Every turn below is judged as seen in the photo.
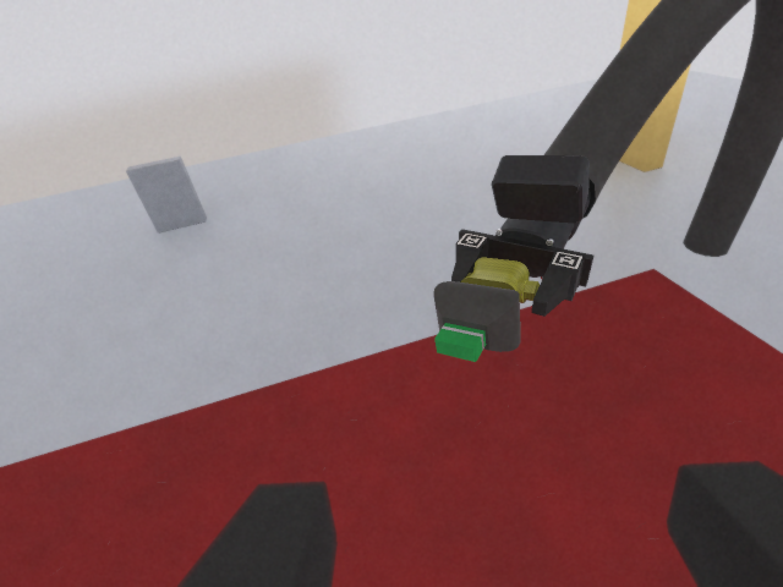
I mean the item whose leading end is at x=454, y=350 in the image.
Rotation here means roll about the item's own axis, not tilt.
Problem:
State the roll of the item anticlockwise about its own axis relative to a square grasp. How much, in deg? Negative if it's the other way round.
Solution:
+7
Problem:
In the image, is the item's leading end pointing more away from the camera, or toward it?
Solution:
Toward
